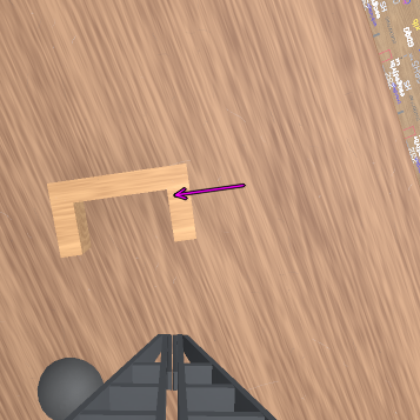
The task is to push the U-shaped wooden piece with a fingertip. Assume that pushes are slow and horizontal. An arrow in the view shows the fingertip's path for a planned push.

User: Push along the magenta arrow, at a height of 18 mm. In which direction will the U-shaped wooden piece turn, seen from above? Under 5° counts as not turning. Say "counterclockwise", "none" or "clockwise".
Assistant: none
